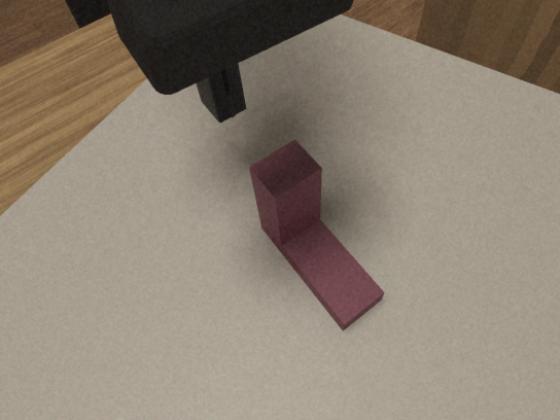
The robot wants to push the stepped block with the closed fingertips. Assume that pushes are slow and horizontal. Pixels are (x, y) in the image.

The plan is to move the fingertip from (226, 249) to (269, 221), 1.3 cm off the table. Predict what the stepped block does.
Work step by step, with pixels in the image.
In the image, it goes mostly right.
The center of mass is at (302, 225). Projected to the push's height, it's at (302, 233).
The push's line passes above the center of mass.
Pushing right, above the center of mass, turns it clockwise.
Answer: It slides, and turns clockwise by about 15° (seen from above).
